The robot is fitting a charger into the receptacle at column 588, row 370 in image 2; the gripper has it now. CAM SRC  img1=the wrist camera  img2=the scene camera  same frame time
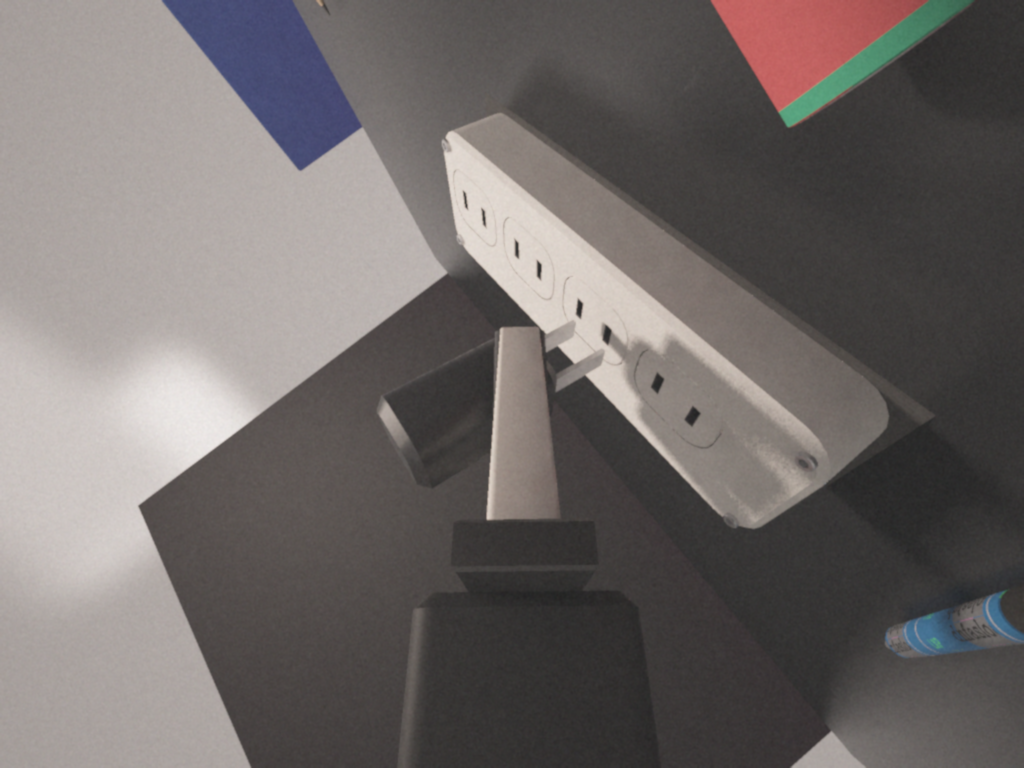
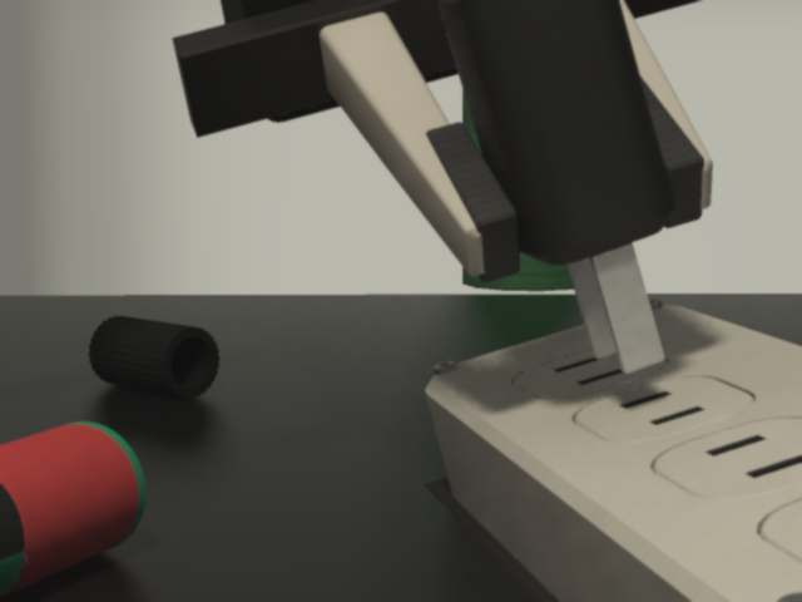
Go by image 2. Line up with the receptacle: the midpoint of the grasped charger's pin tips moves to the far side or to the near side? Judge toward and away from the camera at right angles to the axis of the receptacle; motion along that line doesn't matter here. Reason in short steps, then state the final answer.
Image 2: tip at (629, 359), receptacle at (588, 370)
Image 1: tip at (588, 341), receptacle at (674, 399)
Let g be the gap along the axis, d the offset away from image 2's camera, and s the offset to the right in image 2
s ≈ 6.6 mm
In image 2 it looks 0.2 mm out along the axis: 0.97 g + 0.24 d = 0.2
In image 1 it looks -27.1 mm across the axis (down is positive): 1.0 d - 0.02 s = -27.1
Solving: g = 6.9 mm, d = -27.0 mm
So: far side
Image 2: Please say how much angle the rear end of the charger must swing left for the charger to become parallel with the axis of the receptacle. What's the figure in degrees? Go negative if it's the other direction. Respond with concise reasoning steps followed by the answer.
Tip at (629, 359)
50 mm back along its center line: (536, 34)
If it were straight, that would be at (550, 29)
The difference has a component of 14.6 px left
At about 7.03 px/mm, that's 14.6 / 7.03 = 2.1 mm
Its rear end leans asin(2.1 / 50) = 2° that way, so its tip points right
So: -2
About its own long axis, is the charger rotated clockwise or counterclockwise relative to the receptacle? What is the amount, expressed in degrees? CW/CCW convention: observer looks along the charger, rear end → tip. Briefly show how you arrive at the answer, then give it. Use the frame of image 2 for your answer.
Across its tip, its midline runs from (609, 366) to (648, 353)
Matched to the receptacle, that would run from (609, 366) to (648, 353)
So it's rolled about 0°
So: 0 degrees
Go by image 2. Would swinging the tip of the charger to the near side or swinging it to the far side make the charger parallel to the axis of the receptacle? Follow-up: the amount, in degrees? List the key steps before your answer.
If it were straight, the charger would be seen about 76° from end-on
It's seen about 75° from end-on
Its rear end leans 76 - 75 = 1° to the near side, so its tip points to the far side
So: 1 degree to the near side
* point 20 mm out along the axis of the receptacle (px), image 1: (617, 438)
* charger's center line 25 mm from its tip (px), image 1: (516, 381)
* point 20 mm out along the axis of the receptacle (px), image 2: (560, 255)
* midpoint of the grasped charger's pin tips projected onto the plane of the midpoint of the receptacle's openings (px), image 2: (639, 403)
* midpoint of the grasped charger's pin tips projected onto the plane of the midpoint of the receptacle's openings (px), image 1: (606, 331)
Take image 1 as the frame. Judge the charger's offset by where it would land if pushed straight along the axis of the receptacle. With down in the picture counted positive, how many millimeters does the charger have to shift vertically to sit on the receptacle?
26.2 mm
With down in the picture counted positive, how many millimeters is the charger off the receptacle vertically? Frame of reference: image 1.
-26.2 mm
